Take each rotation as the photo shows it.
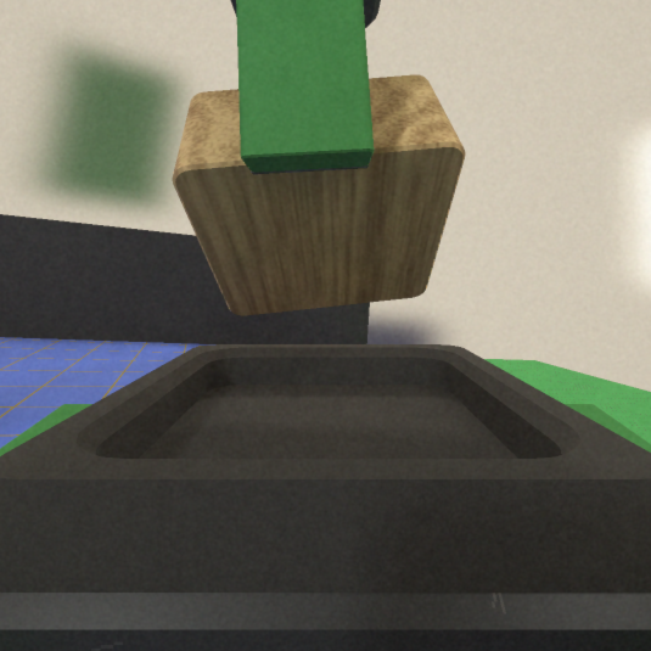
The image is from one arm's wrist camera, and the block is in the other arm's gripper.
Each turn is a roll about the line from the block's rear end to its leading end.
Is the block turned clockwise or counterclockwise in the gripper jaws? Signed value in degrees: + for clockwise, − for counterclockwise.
+2

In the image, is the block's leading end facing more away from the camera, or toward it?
toward

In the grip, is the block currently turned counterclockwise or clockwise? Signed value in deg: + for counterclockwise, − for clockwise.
-2
